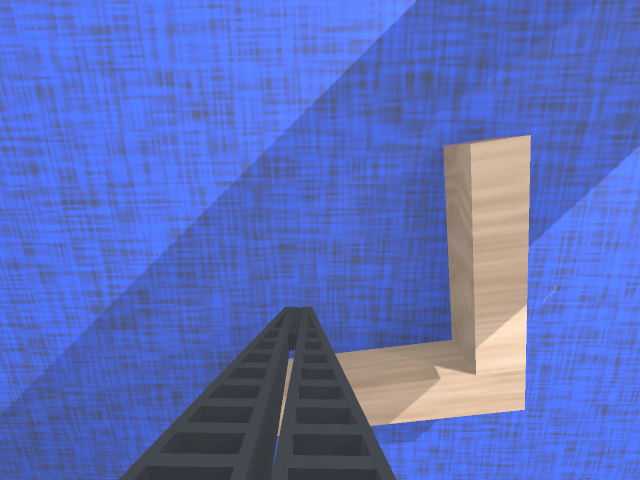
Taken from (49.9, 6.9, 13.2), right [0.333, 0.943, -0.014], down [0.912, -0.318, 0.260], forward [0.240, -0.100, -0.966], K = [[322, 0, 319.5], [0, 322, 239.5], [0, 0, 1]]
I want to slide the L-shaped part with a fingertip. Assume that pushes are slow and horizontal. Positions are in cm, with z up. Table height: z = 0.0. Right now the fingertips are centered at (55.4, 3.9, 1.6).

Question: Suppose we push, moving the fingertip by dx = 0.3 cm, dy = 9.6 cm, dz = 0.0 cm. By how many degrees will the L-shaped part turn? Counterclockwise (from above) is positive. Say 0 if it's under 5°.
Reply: -15
